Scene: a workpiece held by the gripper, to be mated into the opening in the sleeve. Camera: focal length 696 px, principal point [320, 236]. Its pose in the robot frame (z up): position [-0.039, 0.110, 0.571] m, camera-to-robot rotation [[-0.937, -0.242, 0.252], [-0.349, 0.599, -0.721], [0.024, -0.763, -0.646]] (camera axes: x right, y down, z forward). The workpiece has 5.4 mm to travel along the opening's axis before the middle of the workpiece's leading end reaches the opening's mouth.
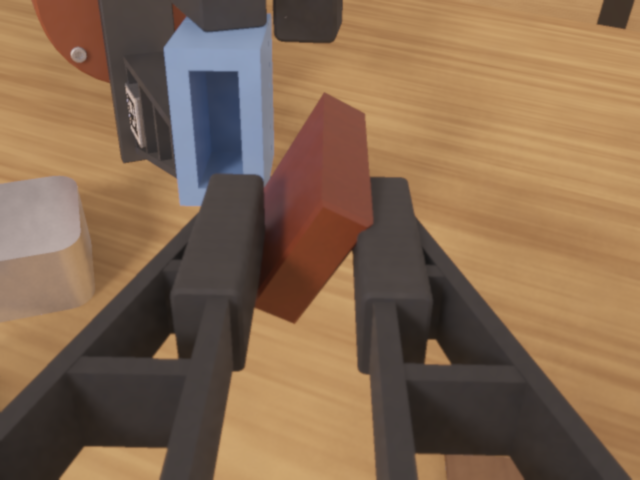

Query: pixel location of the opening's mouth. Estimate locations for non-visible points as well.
[217, 132]

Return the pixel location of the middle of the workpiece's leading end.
[312, 150]

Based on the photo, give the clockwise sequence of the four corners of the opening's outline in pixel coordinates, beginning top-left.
[188, 70], [238, 71], [244, 189], [198, 188]

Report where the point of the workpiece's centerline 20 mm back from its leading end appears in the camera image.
[309, 217]

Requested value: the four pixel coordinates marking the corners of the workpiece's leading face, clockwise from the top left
[325, 94], [360, 112], [300, 200], [268, 185]

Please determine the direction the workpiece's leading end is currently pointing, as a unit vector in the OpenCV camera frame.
[0.02, -0.62, 0.78]

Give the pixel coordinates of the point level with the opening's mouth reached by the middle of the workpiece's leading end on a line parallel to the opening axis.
[313, 138]

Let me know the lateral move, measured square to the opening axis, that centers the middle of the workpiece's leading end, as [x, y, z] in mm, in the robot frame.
[16.9, 5.8, 0.6]

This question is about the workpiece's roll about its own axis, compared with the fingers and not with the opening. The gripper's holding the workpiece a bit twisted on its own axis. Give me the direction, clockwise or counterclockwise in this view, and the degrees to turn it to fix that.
Counterclockwise, 28.8°

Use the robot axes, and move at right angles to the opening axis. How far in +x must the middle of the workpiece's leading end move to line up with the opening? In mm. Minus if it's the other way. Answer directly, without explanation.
+16.9

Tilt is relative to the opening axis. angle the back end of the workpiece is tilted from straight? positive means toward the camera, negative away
-7.0°

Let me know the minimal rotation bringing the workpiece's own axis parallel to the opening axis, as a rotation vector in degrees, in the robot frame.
[7, 2, 0]

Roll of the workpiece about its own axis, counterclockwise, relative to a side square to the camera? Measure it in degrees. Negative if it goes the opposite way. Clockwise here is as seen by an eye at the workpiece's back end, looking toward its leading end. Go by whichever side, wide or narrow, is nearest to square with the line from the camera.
-26.9

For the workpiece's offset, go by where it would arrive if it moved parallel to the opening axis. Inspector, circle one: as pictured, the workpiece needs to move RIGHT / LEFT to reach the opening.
Left

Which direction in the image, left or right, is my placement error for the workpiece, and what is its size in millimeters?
Right, 17.6 mm

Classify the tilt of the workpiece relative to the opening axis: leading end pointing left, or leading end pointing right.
Left

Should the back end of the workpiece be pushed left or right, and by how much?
Left, 1.7°

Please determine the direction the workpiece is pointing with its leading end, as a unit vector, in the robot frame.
[0.33, -0.94, -0.03]

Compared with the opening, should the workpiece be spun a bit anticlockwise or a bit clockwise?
anticlockwise

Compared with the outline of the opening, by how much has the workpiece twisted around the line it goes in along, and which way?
Clockwise, 28.8°.
